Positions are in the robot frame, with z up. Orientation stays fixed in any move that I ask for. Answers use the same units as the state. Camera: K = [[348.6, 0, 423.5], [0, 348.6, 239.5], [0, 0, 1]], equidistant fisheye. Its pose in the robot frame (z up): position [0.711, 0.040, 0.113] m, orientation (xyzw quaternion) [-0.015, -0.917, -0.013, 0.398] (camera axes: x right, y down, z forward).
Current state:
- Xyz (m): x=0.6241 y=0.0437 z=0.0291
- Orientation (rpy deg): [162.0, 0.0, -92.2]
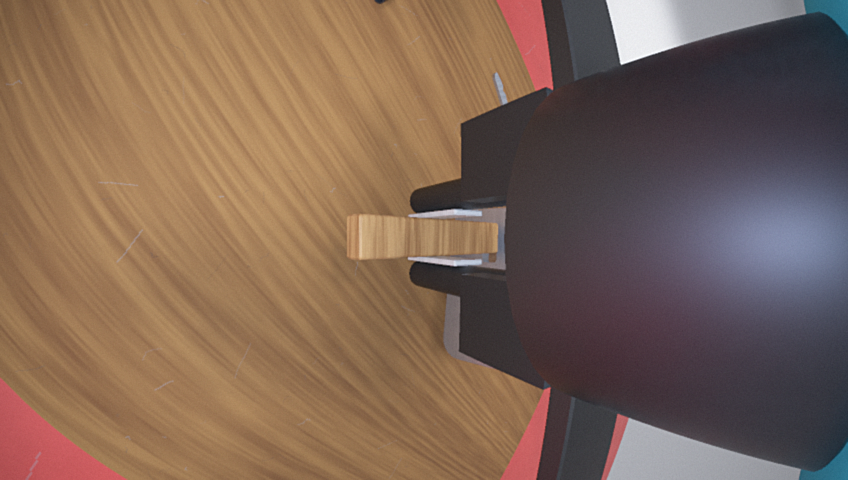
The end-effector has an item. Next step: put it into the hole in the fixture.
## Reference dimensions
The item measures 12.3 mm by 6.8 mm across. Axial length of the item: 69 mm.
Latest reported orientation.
[162.0, 0.0, -92.2]
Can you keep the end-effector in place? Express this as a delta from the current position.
x=0.0000 y=0.0000 z=0.0000
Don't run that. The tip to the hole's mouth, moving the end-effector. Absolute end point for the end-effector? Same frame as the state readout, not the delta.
x=0.6206 y=0.0481 z=0.0262
